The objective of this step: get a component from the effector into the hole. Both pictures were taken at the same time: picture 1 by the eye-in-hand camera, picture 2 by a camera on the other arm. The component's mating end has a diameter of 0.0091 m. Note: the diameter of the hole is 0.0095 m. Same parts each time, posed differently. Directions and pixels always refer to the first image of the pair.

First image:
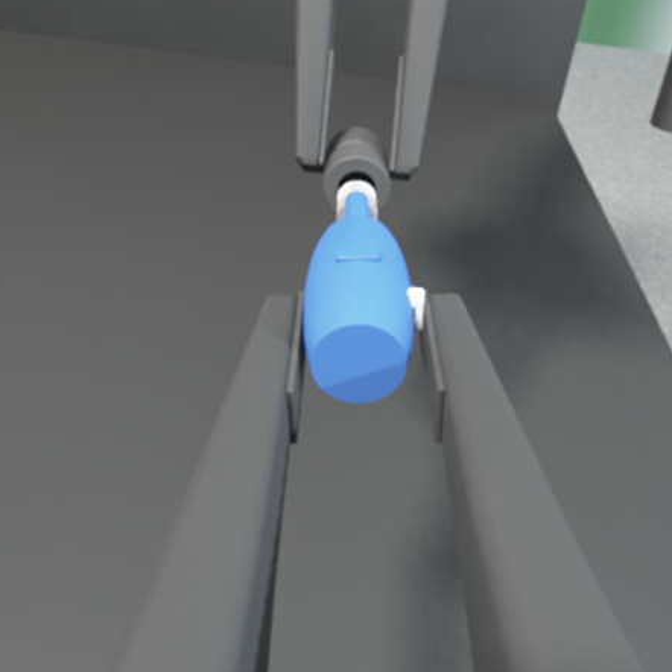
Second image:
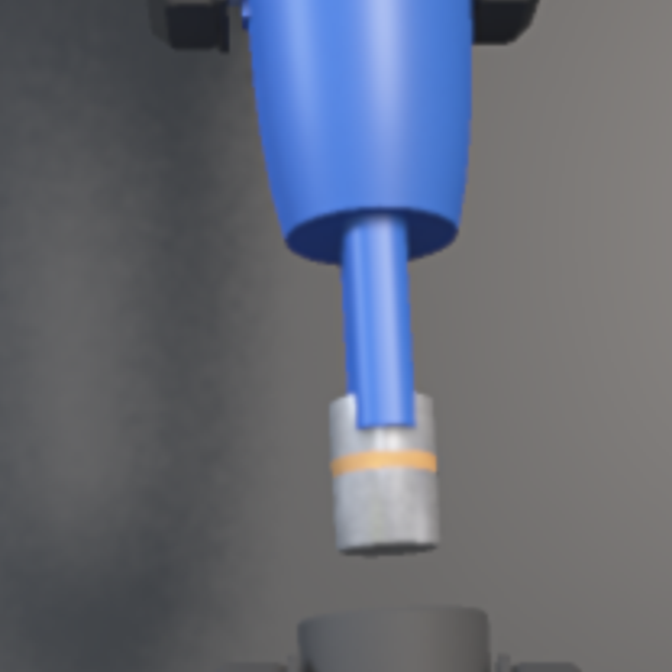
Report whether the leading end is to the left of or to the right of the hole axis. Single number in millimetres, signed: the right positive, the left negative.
0.0
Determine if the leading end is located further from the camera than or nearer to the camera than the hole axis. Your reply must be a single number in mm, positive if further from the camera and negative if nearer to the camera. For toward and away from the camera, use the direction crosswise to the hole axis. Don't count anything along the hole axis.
0.0
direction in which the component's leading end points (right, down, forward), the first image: [-0.01, -0.52, 0.86]
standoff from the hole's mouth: 5.9 mm

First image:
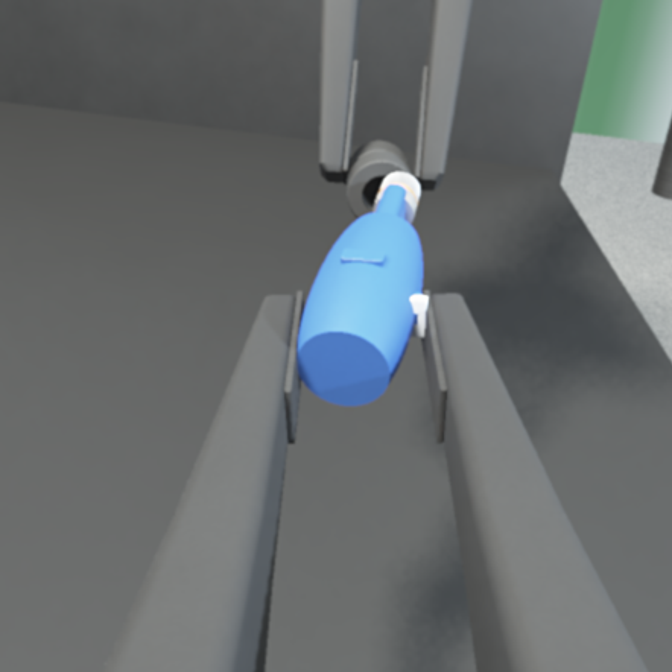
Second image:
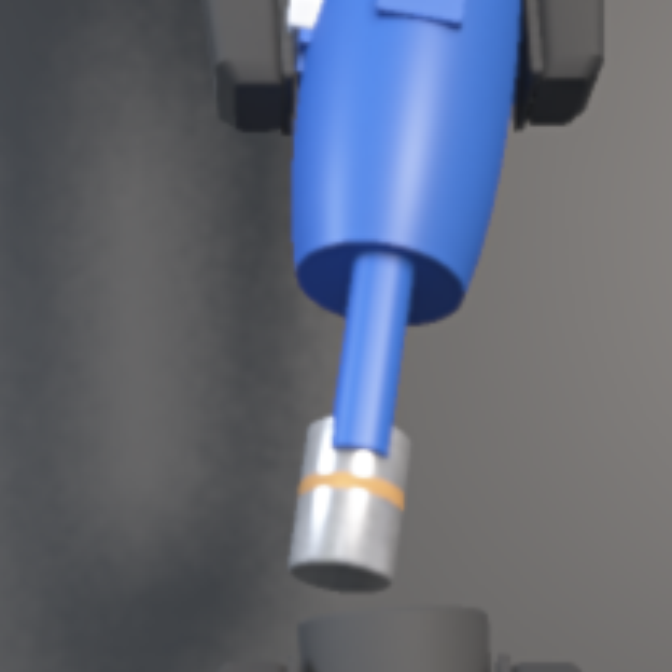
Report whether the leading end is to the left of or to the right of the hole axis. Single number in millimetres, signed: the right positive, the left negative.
4.8
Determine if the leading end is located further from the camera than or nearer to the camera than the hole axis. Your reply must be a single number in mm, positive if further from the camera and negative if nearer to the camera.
-1.3
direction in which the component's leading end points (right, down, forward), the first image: [0.19, -0.56, 0.81]
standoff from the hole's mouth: 3.3 mm

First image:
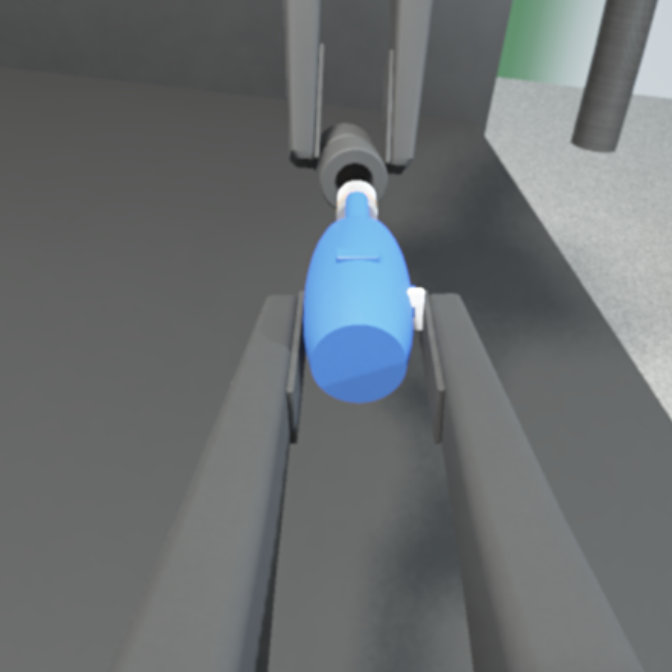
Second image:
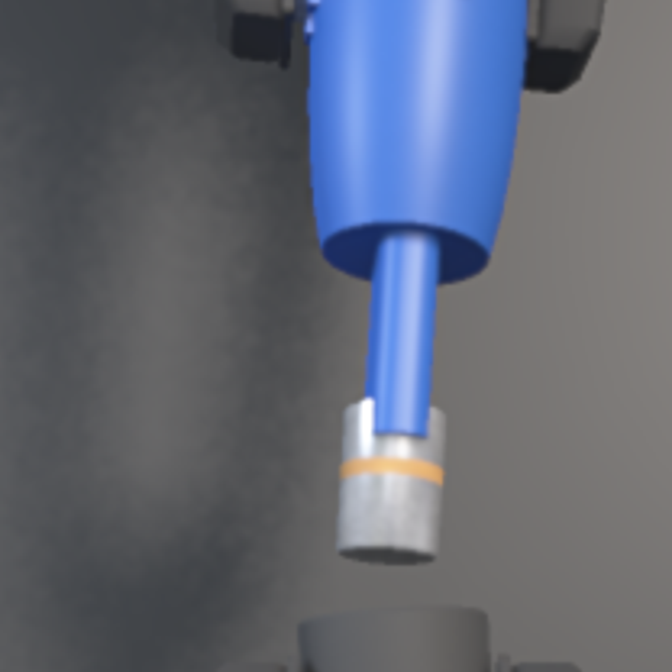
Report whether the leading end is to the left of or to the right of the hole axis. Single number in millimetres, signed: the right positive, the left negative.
-0.8
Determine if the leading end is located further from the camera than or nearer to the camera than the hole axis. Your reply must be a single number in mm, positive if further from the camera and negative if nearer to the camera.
2.1
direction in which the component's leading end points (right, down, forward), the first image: [-0.01, -0.52, 0.86]
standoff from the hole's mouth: 5.6 mm

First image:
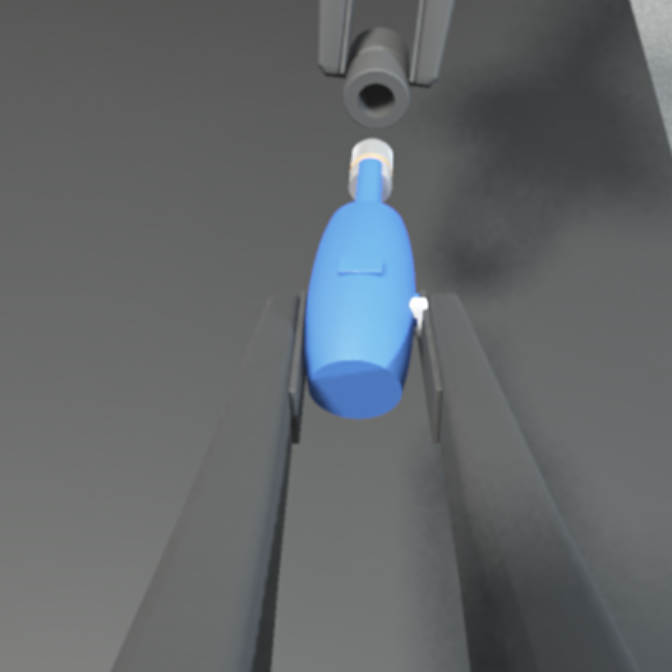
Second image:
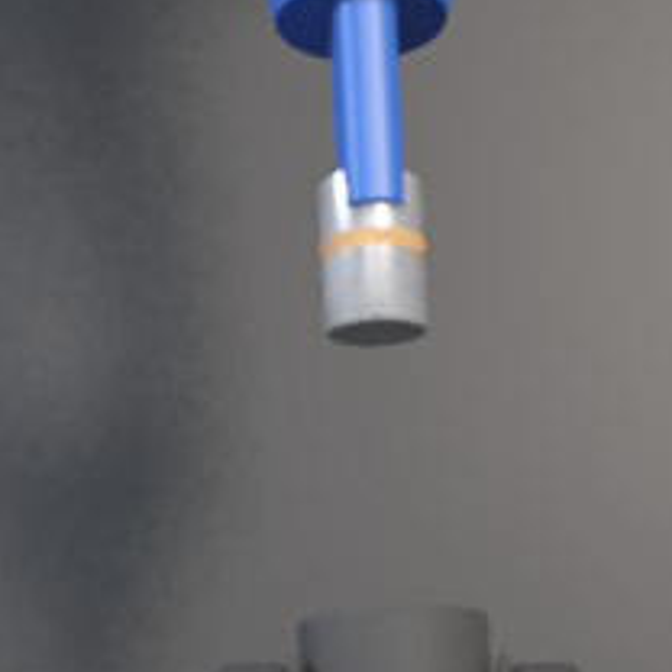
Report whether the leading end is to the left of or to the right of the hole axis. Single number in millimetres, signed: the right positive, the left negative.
0.0
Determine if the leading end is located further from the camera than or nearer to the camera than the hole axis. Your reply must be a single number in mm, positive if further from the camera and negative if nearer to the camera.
0.0
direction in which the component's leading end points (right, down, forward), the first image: [0.06, -0.71, 0.70]
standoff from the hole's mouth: 24.7 mm

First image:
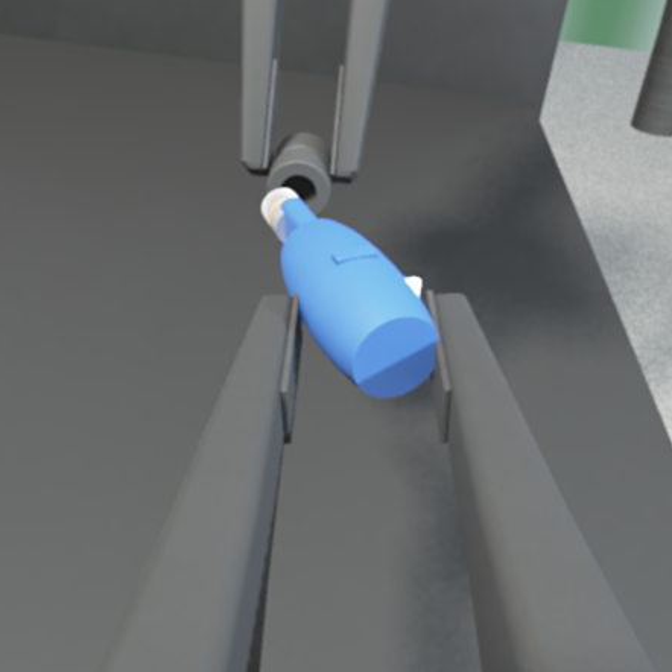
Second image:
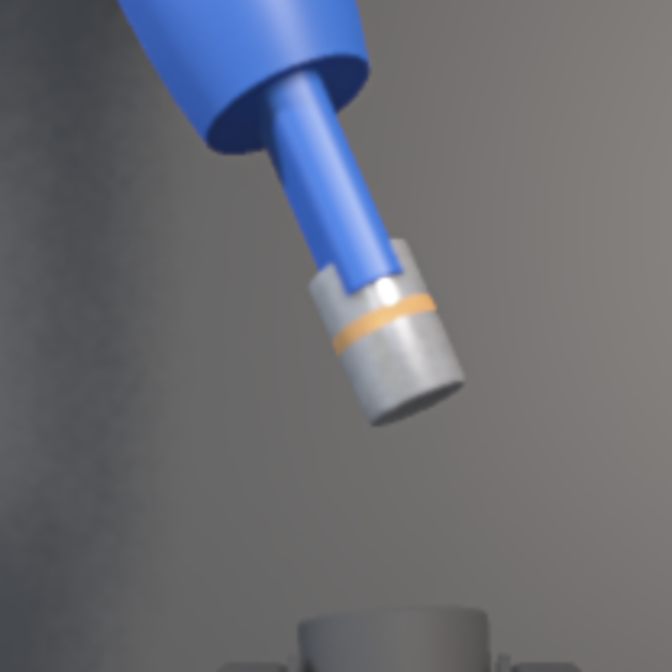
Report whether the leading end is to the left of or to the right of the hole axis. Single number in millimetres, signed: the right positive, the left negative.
-3.6
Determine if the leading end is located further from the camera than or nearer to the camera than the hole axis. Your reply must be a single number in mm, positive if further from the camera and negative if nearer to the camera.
-2.8
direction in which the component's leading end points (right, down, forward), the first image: [-0.36, -0.47, 0.80]
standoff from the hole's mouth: 17.6 mm
